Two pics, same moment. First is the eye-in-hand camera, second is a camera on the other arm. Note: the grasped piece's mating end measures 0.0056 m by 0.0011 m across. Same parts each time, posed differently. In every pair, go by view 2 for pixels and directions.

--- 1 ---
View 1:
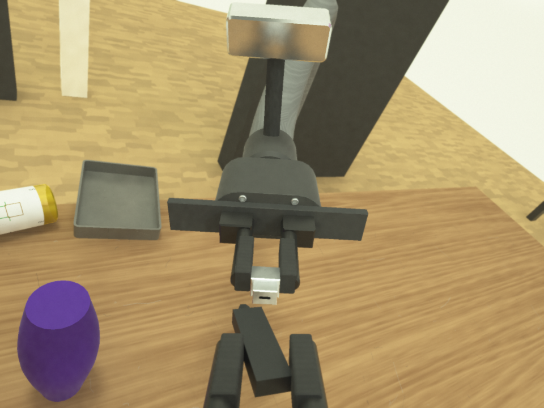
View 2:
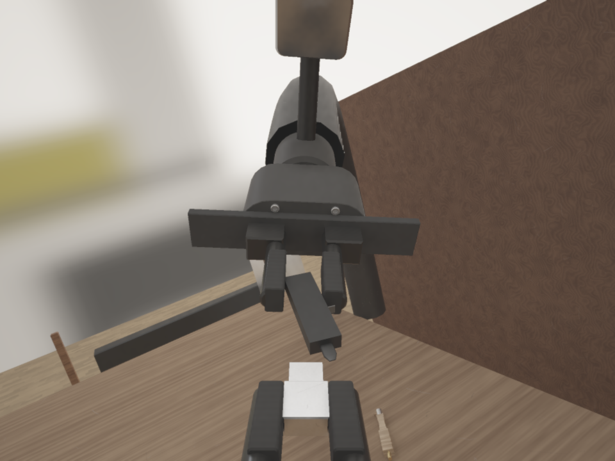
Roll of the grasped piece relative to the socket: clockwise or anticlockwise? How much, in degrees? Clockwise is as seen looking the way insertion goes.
Clockwise, 1.6°
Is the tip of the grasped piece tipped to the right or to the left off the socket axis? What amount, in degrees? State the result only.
Right, 16.4°
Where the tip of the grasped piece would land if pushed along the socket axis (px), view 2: (333, 370)

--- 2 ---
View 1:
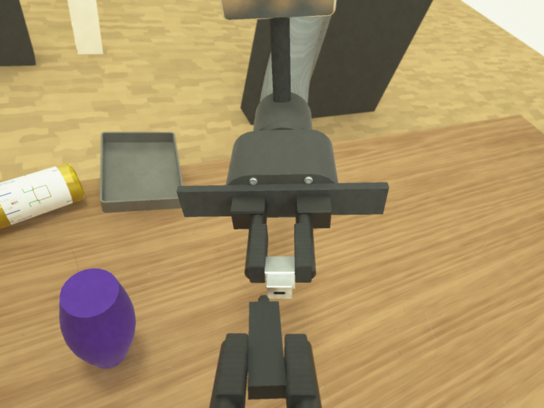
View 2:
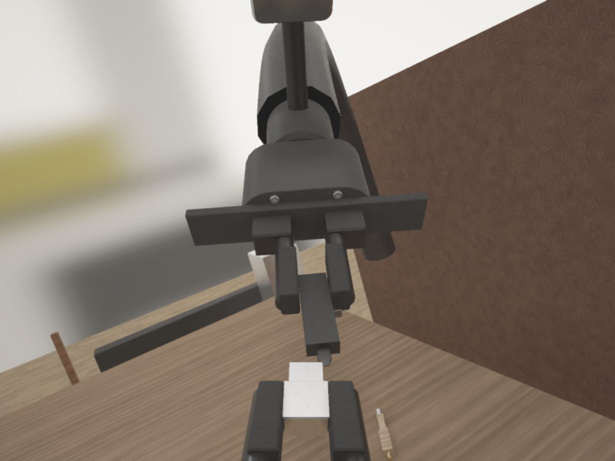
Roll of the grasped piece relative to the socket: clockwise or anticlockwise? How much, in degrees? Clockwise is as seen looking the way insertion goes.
Clockwise, 2.9°
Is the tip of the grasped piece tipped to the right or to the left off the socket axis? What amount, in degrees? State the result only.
Right, 5.1°
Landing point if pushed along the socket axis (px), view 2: (326, 368)

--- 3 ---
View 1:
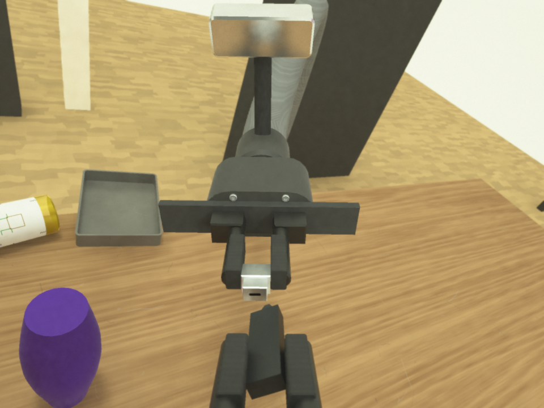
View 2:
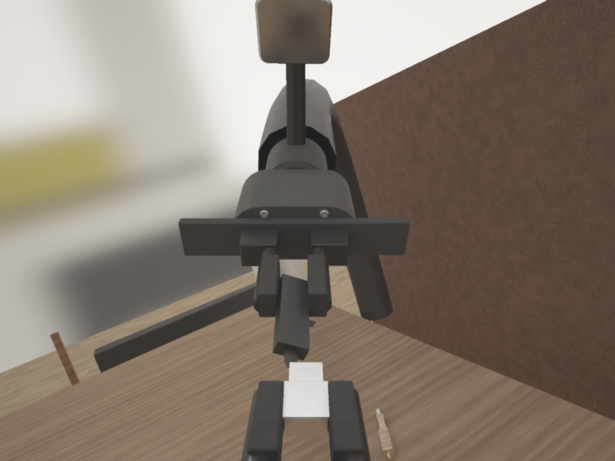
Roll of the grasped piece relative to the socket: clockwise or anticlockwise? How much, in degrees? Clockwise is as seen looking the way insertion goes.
Anticlockwise, 21.2°
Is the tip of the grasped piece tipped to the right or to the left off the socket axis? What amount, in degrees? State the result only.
Right, 0.3°
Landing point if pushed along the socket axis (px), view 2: (290, 374)

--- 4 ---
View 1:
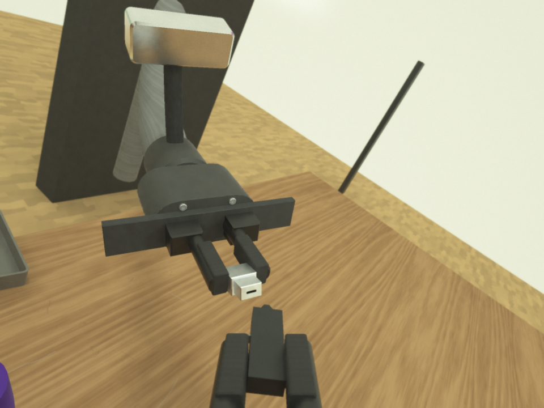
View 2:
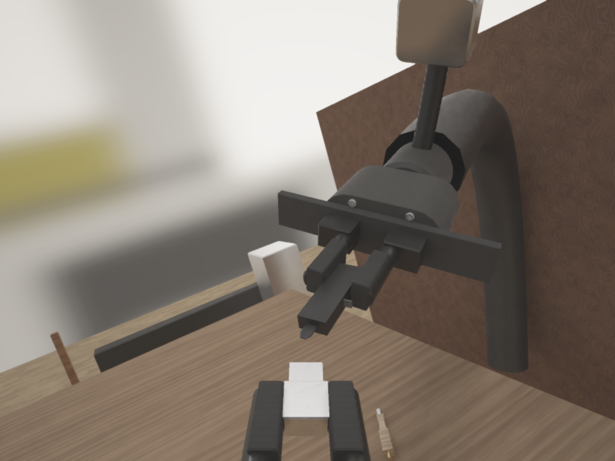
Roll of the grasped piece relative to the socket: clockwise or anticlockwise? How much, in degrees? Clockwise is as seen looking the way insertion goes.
Clockwise, 7.6°
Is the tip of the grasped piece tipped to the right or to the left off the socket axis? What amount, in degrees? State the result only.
Left, 27.6°
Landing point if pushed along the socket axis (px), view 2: (302, 368)

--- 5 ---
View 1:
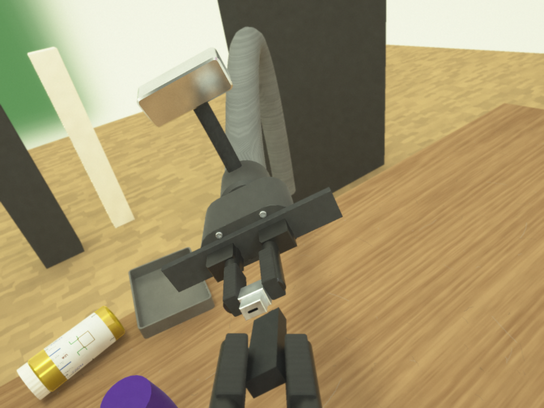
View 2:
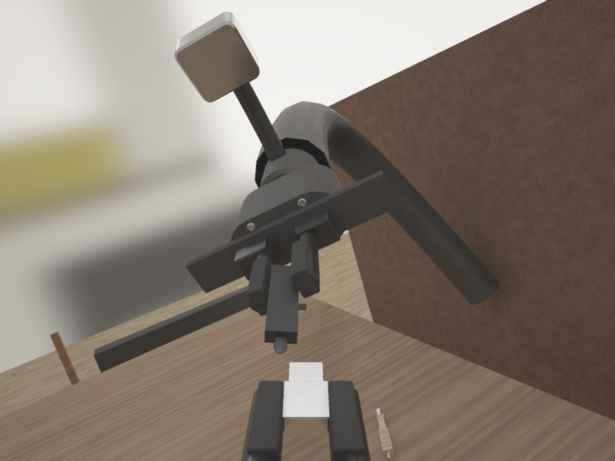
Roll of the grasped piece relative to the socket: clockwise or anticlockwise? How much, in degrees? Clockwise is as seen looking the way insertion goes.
Anticlockwise, 4.6°
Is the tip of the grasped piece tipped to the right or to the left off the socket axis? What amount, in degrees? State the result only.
Right, 0.2°
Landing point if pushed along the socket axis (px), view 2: (278, 369)
